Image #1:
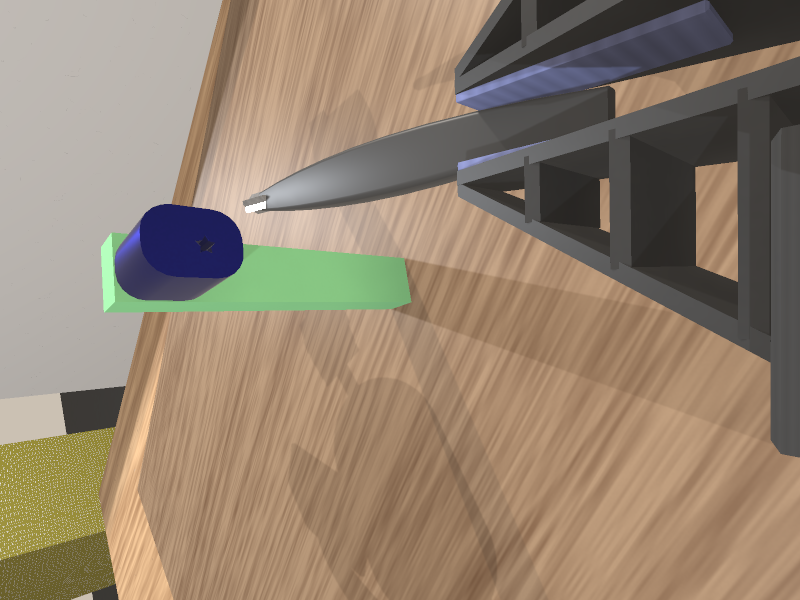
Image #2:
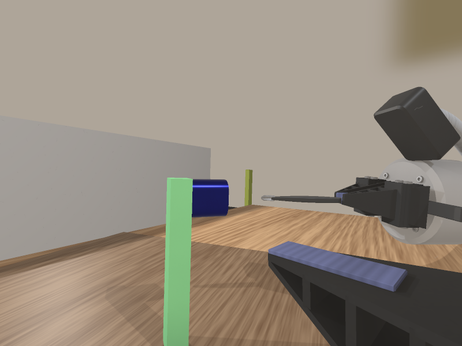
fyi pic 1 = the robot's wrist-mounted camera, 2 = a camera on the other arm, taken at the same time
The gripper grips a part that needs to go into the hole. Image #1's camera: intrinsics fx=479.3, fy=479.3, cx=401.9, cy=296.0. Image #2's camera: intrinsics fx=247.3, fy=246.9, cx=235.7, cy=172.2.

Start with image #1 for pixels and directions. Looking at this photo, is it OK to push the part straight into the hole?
Not yet. Tilt the part's back end 4° to the left and 14° toward the top of the picture, pivoting on its tip. Turn it 3° clockwise, as seen from its back end. Move the part 1.8 mm to the right and 1.6 mm toward the top of the picture. Then guide it straight in.
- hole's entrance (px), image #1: (206, 244)
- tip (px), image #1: (247, 206)
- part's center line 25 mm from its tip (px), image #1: (312, 188)
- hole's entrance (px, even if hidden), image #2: (224, 201)
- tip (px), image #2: (261, 197)
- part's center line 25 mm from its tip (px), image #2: (293, 198)
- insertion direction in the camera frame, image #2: [-0.92, -0.02, -0.38]
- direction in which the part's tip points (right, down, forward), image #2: [-0.99, -0.04, -0.14]
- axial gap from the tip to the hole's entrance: 28.9 mm
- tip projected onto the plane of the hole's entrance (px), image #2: (224, 198)
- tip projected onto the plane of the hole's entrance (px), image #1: (198, 248)

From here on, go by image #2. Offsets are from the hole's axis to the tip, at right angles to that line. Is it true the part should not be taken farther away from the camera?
No
